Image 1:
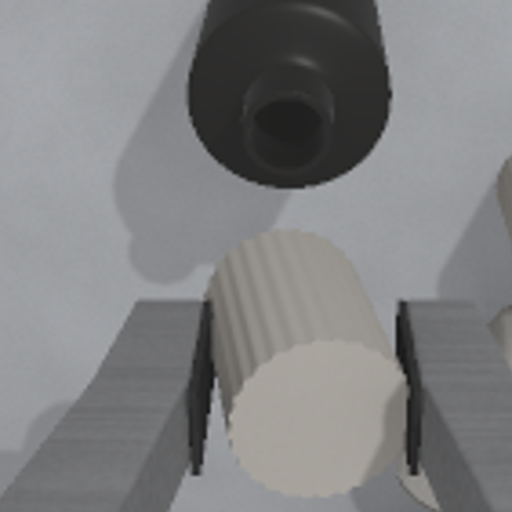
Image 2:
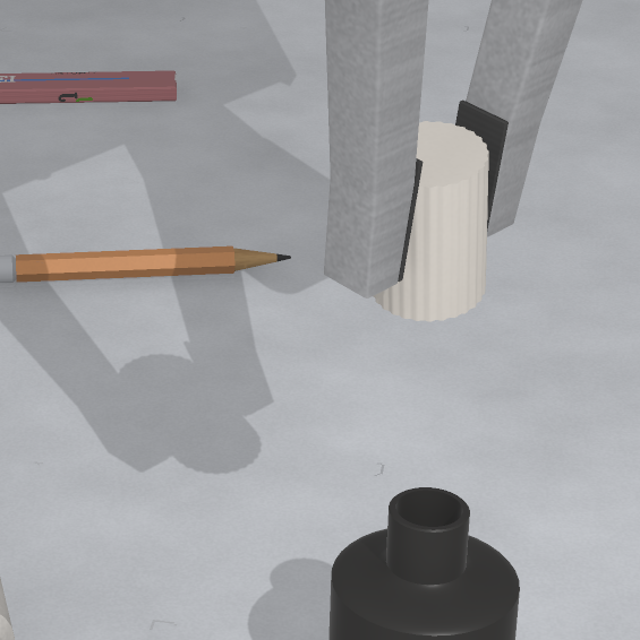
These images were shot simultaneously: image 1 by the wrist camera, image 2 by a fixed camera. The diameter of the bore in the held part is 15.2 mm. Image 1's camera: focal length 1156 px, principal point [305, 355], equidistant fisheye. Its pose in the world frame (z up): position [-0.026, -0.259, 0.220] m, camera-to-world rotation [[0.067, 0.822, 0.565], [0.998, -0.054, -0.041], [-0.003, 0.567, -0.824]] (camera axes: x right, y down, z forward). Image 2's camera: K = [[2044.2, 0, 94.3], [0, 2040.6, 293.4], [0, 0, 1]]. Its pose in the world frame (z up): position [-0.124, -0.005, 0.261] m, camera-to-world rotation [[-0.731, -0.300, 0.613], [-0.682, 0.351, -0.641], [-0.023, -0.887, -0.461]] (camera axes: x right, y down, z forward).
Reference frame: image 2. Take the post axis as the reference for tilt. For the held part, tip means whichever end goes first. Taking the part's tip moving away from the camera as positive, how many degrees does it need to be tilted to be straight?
-10°
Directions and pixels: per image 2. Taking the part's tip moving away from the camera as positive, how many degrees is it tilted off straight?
10°
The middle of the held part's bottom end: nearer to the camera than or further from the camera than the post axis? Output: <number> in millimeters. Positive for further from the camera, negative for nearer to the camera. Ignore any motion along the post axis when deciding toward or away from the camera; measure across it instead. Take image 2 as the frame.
1.8
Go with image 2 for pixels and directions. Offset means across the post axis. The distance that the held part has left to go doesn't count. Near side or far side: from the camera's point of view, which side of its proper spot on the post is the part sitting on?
Far side
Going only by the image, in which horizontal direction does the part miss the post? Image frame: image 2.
Leftward
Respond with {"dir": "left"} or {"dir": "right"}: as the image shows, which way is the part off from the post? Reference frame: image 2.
{"dir": "left"}
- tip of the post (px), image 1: [287, 134]
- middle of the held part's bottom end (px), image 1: [282, 301]
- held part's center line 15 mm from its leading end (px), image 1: [302, 362]
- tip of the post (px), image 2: [429, 508]
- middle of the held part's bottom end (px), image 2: [427, 286]
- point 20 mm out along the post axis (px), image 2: [435, 412]
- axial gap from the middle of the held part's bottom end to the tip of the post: 43.7 mm
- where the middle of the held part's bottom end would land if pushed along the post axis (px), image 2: [415, 501]
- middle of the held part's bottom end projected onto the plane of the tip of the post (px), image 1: [288, 153]
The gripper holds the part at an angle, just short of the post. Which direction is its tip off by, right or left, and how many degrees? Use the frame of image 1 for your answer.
Left, 10 degrees
